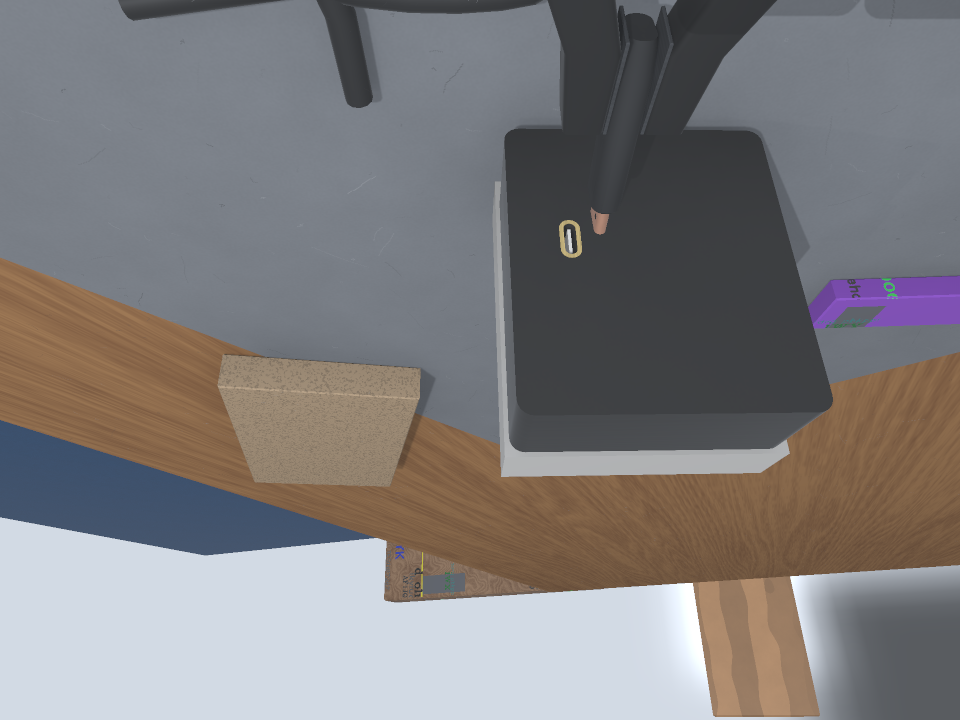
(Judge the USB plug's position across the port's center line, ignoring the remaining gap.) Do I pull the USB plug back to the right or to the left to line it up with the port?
left
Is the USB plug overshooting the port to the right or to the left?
right
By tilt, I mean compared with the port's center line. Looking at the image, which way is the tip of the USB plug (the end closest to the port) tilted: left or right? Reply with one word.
right
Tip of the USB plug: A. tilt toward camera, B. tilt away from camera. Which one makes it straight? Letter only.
B
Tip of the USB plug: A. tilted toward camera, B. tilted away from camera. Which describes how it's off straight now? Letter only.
A
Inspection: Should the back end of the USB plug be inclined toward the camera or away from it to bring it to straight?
The back end should be inclined 8° toward the camera.
